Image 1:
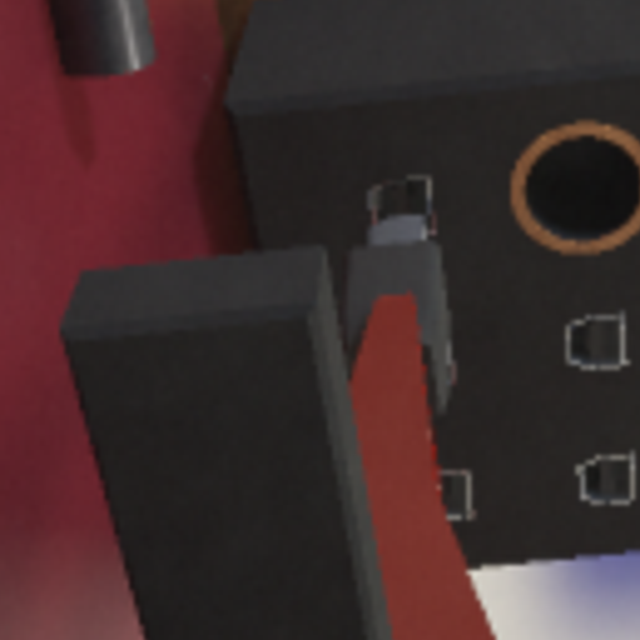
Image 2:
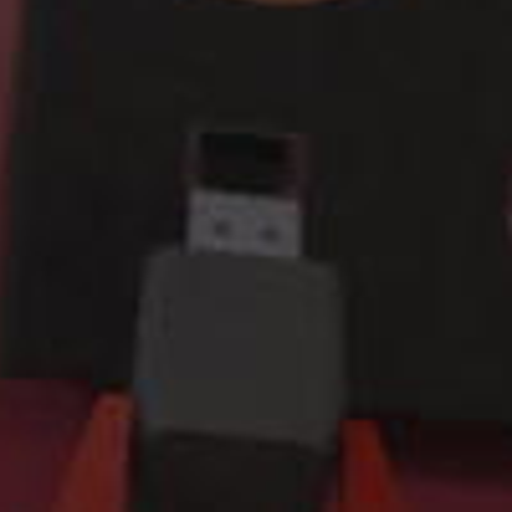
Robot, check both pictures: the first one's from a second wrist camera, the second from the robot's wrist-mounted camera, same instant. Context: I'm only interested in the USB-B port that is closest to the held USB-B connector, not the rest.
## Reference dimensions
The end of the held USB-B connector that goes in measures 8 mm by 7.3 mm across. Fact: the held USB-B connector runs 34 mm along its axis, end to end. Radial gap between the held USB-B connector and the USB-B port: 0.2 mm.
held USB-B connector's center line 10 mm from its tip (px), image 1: (398, 280)

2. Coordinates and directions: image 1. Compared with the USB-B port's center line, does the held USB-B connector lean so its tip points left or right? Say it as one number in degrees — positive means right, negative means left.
0
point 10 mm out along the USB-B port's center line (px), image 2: (241, 241)
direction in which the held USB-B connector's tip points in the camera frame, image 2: [-0.04, -0.45, 0.89]
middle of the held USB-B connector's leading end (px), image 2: (241, 235)
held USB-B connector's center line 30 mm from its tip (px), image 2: (231, 466)

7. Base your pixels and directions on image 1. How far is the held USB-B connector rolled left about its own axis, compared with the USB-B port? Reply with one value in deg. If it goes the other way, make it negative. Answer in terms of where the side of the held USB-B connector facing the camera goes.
0
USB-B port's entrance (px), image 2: (244, 176)
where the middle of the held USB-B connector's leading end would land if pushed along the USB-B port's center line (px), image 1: (401, 208)
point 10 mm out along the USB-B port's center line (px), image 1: (399, 244)
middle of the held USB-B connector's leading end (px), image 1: (400, 241)
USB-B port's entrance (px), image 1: (401, 208)
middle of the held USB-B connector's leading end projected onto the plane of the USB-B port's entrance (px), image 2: (243, 176)
